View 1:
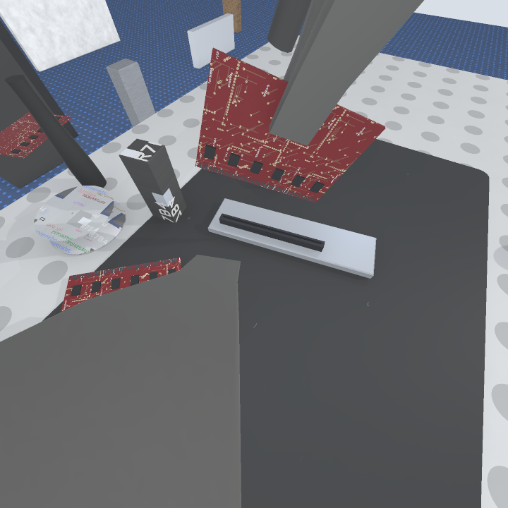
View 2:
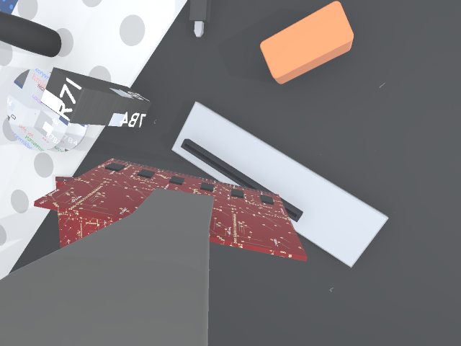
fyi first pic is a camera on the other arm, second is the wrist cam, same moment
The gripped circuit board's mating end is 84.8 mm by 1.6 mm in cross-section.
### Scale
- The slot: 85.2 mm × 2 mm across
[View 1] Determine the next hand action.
Swing the gripped circuit board's rear end 19° left and 4° to the far side, pivoting on its leading end. Roll it 16° clockwise, as seen from its rear end. Shift the gripped circuit board 10.3 mm right and 2.7 mm to the near side. Then slide it straight in.
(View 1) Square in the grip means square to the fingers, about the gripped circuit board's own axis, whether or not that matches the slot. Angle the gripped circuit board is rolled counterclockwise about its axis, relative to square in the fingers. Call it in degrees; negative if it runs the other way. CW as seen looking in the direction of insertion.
-4
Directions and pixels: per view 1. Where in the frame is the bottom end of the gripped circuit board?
(259, 185)
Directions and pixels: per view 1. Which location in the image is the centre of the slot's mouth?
(270, 229)
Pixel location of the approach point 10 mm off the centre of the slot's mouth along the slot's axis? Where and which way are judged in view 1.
(271, 221)
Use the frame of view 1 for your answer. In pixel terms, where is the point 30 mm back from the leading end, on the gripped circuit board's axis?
(279, 149)
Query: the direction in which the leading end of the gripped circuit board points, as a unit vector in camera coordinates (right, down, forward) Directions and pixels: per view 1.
[-0.33, 0.41, 0.85]
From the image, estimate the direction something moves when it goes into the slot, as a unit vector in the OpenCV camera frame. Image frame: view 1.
[-0.01, 0.52, 0.86]
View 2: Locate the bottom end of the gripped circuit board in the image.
(196, 178)
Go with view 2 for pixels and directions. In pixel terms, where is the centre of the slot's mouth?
(238, 179)
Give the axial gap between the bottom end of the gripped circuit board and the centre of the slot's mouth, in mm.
43.2 mm
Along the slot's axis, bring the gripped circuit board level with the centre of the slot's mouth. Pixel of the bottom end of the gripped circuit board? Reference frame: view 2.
(224, 169)
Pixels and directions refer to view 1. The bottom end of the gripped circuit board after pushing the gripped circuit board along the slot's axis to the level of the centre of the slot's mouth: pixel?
(258, 225)
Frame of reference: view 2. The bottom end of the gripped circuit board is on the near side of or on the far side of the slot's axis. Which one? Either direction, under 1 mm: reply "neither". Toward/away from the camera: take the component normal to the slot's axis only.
Far side
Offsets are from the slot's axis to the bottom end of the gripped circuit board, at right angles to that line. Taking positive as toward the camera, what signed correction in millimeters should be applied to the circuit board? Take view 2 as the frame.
+6.6 mm
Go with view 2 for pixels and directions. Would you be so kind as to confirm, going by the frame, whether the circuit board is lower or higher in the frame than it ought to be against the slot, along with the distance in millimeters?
Higher, 8.3 mm
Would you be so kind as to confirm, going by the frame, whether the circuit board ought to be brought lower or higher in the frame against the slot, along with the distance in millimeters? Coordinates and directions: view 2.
Lower, 8.3 mm
